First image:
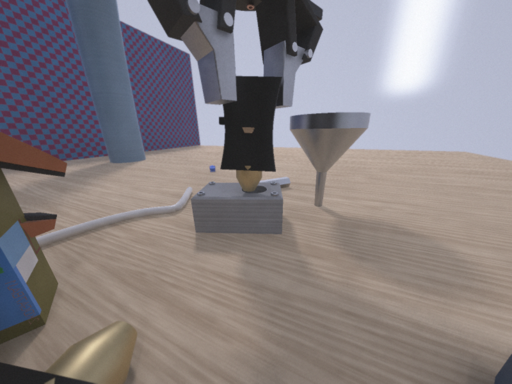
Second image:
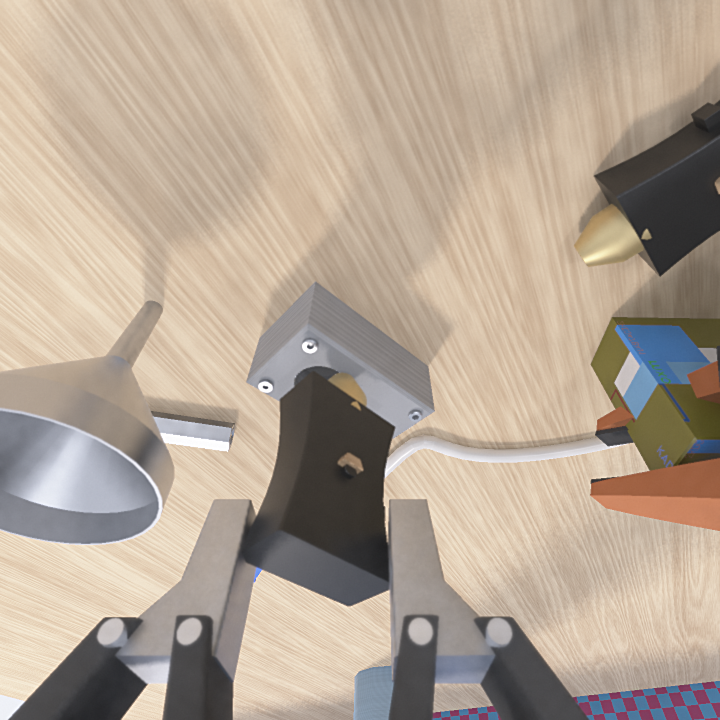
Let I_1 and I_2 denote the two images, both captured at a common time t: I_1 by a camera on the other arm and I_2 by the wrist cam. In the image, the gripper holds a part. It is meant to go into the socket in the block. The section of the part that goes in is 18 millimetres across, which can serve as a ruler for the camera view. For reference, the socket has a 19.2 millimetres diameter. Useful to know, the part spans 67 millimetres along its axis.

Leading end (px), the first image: (248, 189)
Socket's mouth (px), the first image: (254, 189)
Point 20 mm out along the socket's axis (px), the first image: (253, 162)
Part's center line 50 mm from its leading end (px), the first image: (250, 112)
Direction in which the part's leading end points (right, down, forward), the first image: [-0.03, 0.94, 0.33]
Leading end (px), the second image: (342, 381)
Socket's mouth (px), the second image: (320, 386)
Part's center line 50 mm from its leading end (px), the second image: (326, 507)
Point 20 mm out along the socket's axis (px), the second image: (315, 428)
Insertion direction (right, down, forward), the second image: [0.00, -0.65, 0.76]
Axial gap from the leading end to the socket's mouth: 3 mm
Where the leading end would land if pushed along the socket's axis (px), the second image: (343, 376)
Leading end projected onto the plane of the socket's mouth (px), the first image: (248, 193)
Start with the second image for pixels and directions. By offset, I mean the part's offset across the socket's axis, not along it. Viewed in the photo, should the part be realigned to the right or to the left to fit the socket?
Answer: Left
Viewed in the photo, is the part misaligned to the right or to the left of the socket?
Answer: Right
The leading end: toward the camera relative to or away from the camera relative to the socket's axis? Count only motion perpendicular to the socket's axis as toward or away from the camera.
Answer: Toward
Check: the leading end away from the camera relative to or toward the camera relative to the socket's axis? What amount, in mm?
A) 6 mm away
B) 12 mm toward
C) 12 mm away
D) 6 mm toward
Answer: D
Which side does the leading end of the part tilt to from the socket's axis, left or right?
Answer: Right
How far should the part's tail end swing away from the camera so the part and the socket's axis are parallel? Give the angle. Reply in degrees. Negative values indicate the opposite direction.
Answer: +1
